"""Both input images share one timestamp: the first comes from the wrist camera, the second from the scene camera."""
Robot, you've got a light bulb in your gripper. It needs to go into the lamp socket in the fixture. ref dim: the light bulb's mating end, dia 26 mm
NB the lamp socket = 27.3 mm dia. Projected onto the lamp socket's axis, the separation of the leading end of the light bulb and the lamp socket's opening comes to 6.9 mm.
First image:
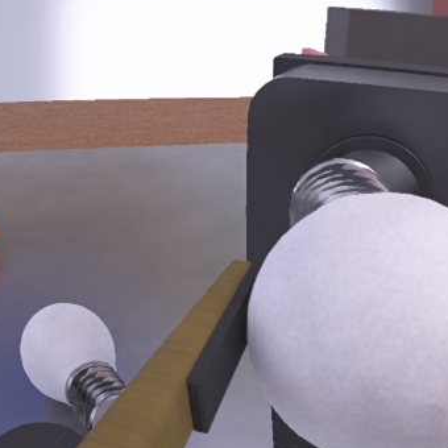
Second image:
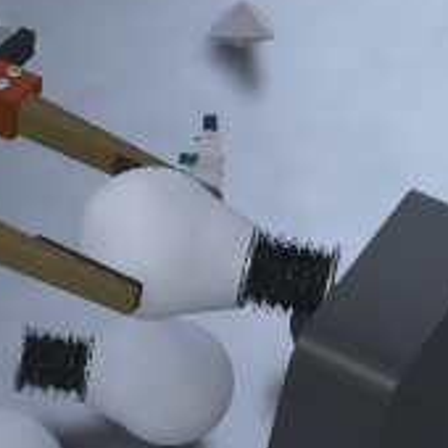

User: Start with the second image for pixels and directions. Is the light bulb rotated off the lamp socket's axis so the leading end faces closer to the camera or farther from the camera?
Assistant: farther

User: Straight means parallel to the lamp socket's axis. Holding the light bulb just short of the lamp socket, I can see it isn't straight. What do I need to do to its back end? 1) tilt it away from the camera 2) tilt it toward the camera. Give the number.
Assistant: 1

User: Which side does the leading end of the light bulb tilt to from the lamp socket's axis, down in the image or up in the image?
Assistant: up

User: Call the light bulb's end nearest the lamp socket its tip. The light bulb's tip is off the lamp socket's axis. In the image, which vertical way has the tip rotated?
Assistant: Up

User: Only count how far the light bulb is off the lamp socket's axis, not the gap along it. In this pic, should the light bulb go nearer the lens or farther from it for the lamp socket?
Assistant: Nearer
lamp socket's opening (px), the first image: [368, 199]
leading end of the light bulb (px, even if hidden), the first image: [339, 204]
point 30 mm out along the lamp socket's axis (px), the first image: [357, 247]
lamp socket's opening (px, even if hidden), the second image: [343, 310]
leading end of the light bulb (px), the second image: [332, 287]
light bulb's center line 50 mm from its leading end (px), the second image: [168, 247]
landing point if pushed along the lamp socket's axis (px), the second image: [353, 296]
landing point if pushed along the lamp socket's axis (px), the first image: [342, 195]
